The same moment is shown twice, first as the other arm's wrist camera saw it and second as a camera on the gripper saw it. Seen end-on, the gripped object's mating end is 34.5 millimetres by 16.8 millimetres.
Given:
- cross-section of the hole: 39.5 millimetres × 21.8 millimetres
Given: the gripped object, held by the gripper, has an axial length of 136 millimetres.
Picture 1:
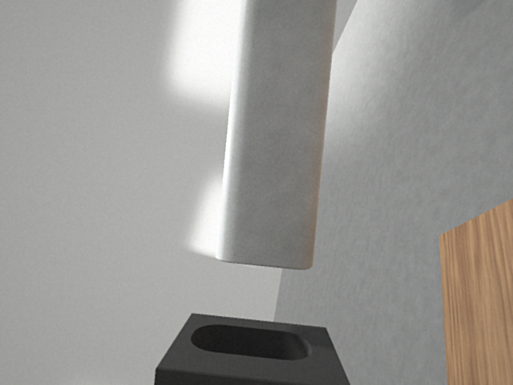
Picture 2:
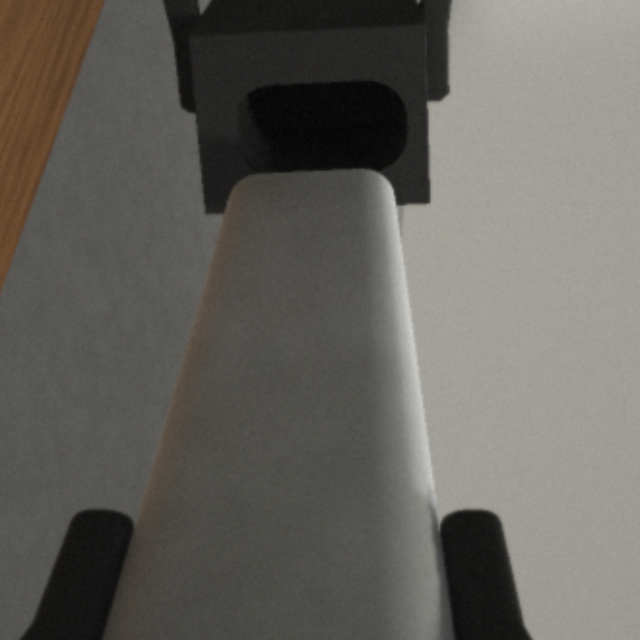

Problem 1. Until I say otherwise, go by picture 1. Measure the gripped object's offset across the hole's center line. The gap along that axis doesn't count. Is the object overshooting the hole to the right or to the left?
right

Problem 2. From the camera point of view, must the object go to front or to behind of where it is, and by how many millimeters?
To front, 10 mm

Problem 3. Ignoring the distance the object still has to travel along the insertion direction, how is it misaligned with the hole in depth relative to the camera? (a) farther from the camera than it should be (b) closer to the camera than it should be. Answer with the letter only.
a

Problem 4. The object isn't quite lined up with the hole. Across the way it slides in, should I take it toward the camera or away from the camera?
toward
